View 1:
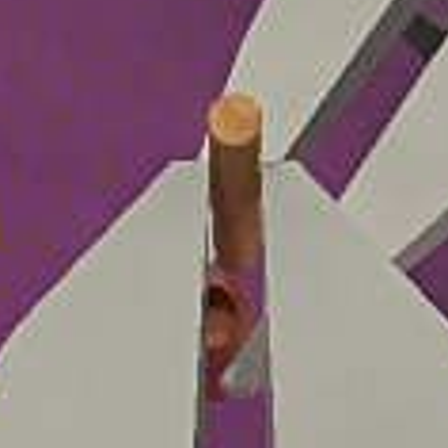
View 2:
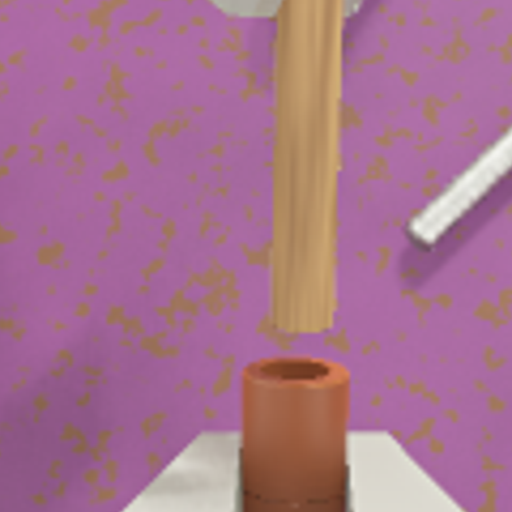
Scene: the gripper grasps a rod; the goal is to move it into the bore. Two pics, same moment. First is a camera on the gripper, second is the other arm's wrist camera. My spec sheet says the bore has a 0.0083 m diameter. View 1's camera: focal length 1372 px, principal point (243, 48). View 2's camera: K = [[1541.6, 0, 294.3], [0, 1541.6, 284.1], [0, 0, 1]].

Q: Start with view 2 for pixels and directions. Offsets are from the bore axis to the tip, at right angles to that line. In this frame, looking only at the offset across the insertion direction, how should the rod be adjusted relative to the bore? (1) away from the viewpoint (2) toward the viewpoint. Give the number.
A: 1
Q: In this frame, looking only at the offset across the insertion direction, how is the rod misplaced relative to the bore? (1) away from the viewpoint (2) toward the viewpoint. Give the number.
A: 2
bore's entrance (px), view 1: (210, 309)
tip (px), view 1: (235, 253)
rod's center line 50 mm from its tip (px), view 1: (234, 131)
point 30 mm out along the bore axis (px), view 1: (205, 252)
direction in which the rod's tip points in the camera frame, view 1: [0.00, 0.44, 0.90]
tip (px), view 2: (301, 326)
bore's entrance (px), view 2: (296, 369)
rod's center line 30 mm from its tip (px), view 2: (308, 51)
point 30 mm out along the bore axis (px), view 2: (302, 111)
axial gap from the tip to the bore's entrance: 0.7 cm
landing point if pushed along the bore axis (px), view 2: (300, 390)
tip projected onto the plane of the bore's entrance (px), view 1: (235, 267)
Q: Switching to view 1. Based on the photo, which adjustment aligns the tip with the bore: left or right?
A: left
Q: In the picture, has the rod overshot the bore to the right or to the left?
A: It has overshot to the right.
